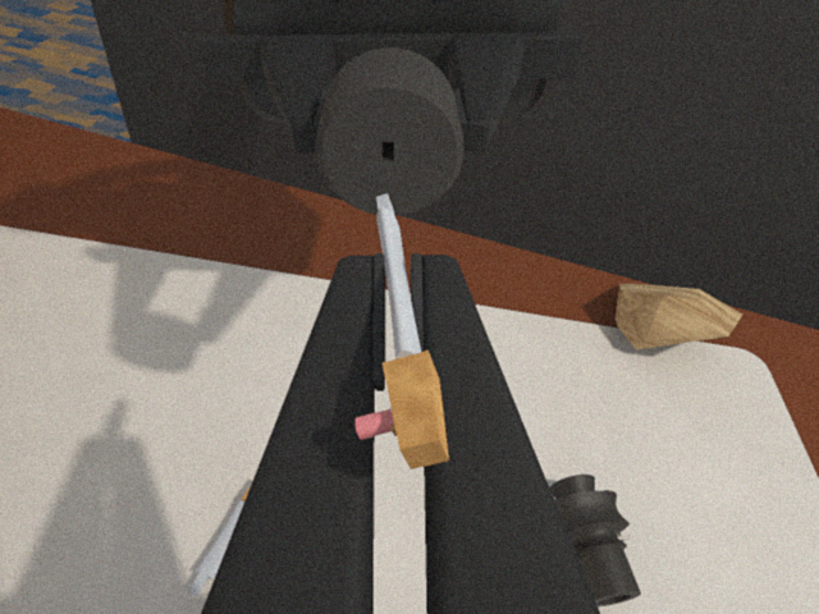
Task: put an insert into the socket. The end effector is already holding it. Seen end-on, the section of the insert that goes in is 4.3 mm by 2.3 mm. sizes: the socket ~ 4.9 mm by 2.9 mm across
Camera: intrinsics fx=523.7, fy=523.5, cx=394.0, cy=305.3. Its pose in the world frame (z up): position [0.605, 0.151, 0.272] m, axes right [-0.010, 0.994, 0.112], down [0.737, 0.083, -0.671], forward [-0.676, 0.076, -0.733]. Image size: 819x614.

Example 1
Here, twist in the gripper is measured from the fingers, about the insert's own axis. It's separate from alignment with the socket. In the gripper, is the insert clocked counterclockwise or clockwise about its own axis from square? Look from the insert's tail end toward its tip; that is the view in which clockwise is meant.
Counterclockwise
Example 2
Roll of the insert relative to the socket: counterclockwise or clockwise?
Counterclockwise
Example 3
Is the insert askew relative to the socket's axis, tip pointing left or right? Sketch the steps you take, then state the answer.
Tip at (385, 203)
50 mm back along its center line: (417, 409)
If it were straight, that would be at (379, 409)
The difference has a component of 38.0 px right
At about 7.63 px/mm, that's 38.0 / 7.63 = 5.0 mm
Its tail end leans asin(5.0 / 50) = 6° that way, so its tip points left
Answer: Left
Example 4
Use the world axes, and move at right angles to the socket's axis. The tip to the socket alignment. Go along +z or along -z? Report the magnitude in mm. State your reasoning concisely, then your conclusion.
Move right ≈ 0.4 mm, along [-0.01, 1.00, 0.08]
Move farther from the camera ≈ 1.8 mm, along [0.08, 0.08, -0.99]
z: 0.4 × 0.08 + 1.8 × -0.99 = -1.8 mm
Answer: -z, 1.8 mm
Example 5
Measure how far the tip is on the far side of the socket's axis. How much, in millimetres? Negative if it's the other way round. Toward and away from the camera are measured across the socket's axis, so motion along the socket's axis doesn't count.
-1.8
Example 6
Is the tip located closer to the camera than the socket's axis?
Yes
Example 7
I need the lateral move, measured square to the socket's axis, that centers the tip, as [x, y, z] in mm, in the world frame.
[0.1, 0.5, -1.8]
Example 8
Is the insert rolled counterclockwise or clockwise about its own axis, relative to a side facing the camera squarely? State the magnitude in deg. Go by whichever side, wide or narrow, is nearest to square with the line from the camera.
Counterclockwise, 10°
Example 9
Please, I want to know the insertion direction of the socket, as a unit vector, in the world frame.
[-1.00, 0.00, -0.08]
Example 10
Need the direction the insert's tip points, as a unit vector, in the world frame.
[-0.99, -0.10, -0.08]
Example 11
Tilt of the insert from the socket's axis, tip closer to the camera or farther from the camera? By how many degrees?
0°
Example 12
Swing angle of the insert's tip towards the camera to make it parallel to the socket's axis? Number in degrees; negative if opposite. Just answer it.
0
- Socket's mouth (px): (387, 151)
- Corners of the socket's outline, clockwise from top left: (381, 141), (393, 141), (394, 161), (382, 161)
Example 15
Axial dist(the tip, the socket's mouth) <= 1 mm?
No
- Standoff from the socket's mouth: 26.0 mm
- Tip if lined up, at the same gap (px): (386, 211)
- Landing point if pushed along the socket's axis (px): (386, 144)
